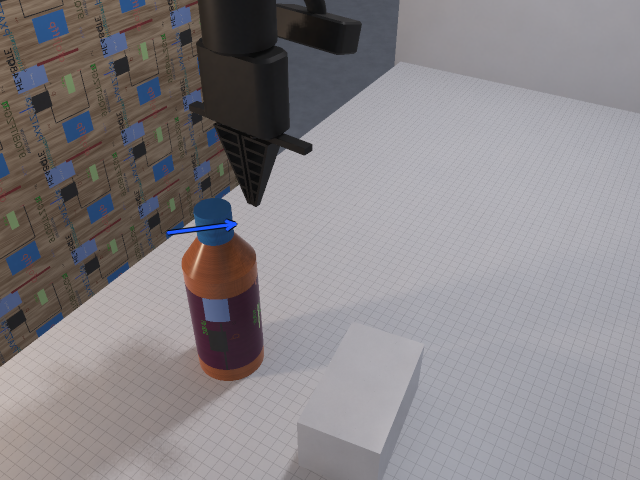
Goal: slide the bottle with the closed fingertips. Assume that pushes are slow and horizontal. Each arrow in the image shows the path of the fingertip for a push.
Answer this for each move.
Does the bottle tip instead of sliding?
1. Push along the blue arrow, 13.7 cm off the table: Yes.
